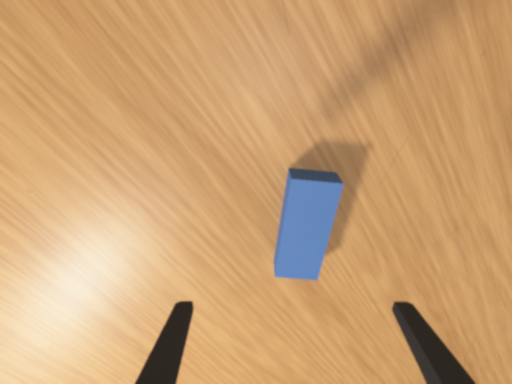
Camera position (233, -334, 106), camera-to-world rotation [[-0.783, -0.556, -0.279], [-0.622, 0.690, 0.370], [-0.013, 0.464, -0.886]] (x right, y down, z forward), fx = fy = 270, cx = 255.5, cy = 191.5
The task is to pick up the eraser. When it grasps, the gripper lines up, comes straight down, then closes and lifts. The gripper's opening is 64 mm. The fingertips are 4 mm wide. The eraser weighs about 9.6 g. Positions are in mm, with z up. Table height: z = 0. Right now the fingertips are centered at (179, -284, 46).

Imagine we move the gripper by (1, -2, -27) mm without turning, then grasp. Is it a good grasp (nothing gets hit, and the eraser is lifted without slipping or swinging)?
No.

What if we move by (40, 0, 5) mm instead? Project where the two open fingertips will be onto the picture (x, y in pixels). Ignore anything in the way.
(59, 253) and (301, 253)

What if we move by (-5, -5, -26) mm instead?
(225, 250) and (384, 249)

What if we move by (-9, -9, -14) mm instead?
(235, 270) and (411, 270)
